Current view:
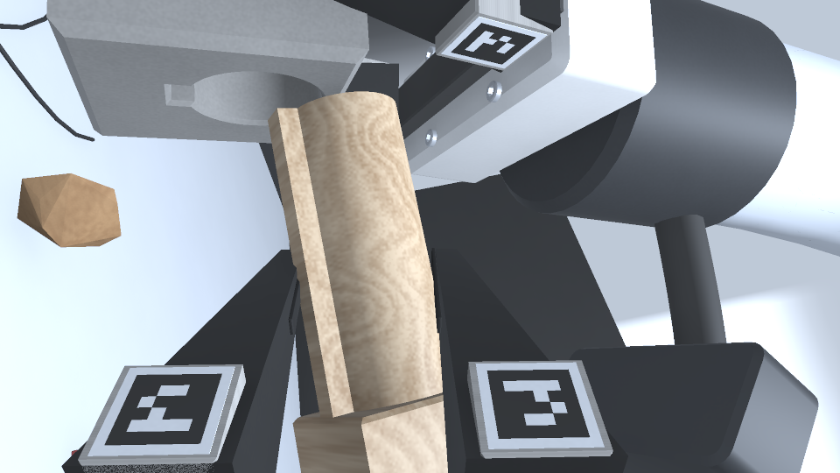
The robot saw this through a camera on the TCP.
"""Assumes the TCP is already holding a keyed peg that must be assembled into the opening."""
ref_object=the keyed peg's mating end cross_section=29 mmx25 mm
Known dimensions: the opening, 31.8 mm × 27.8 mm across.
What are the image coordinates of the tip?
(342, 115)
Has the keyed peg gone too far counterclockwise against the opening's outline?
No
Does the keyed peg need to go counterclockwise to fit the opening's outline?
Yes
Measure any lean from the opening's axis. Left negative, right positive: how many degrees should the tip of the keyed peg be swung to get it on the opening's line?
8°
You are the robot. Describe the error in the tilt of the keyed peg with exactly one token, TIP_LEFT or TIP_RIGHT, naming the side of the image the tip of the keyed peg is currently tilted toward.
TIP_LEFT
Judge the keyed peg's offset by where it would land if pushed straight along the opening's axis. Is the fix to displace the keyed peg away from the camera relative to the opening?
No
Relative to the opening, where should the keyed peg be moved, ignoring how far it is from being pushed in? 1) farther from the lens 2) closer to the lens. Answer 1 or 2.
2
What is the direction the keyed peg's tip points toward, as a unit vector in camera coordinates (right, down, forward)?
[-0.21, -0.97, 0.16]
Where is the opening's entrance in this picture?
(258, 101)
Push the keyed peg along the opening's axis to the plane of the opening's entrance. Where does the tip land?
(341, 105)
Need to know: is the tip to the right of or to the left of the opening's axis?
Right
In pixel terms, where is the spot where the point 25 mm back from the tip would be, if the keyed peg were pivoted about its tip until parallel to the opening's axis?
(347, 222)
